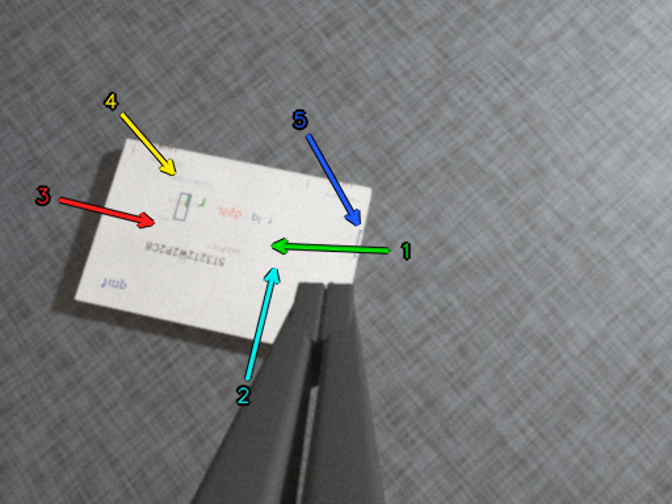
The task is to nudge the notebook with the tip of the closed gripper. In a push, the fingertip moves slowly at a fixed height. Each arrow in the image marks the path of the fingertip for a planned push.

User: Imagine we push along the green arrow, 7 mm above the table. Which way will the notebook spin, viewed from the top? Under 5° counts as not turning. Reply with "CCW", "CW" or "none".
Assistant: none
